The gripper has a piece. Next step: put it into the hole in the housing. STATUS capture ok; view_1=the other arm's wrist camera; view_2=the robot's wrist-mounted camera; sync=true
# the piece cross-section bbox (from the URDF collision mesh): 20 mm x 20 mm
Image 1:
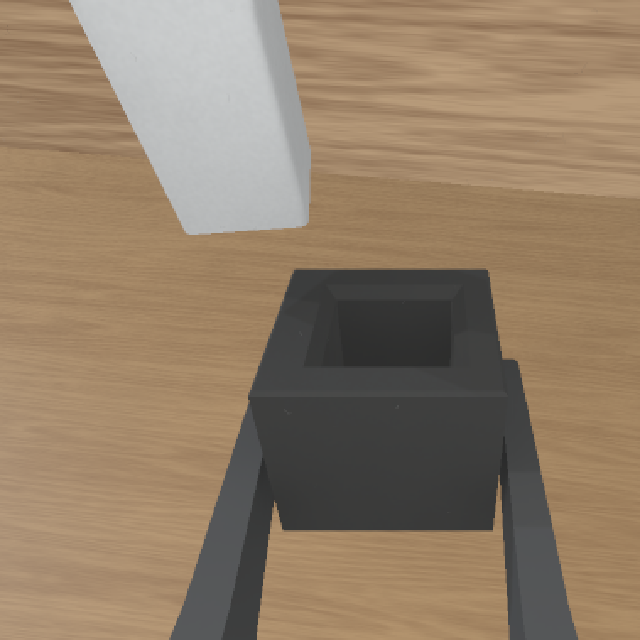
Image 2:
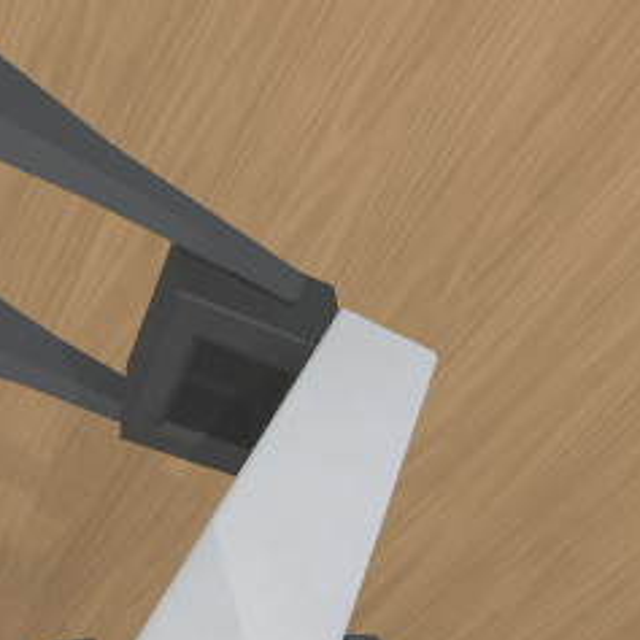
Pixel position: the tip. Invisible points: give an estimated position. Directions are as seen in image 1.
(250, 187)

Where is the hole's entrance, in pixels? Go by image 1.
(390, 321)

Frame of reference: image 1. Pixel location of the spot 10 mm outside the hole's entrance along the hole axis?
(388, 265)

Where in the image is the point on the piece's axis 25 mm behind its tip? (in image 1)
(197, 33)

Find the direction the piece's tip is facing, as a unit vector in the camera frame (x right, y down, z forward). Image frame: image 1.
[0.01, 0.49, 0.87]

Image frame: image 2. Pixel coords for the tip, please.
(367, 378)

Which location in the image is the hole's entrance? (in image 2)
(228, 403)

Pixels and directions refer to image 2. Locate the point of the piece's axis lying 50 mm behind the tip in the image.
(307, 507)

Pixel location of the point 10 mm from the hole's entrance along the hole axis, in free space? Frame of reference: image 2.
(229, 431)

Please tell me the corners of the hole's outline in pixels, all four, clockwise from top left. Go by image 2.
(200, 345), (293, 380), (253, 456), (165, 426)

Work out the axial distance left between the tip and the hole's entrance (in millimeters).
14.9 mm

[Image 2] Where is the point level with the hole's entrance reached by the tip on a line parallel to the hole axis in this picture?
(358, 337)

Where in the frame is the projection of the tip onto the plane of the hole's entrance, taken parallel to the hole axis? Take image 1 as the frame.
(266, 268)

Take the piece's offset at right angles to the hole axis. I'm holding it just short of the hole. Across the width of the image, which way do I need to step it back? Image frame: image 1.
To the right.

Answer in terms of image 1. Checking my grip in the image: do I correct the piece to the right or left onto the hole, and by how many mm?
Right, 19.9 mm

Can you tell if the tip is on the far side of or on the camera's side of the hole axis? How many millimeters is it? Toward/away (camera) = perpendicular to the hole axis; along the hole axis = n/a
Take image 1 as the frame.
far side, 22.4 mm

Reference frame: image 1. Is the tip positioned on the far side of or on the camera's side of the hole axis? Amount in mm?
far side, 22.4 mm

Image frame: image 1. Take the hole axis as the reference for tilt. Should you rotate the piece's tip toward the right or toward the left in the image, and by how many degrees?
Toward the left, 5°

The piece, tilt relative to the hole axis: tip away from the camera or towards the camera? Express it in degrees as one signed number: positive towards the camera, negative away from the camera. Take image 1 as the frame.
-19

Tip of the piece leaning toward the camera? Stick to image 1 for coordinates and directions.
No

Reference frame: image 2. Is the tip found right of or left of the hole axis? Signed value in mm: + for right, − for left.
27.9

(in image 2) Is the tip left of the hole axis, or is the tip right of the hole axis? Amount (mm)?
right, 27.9 mm
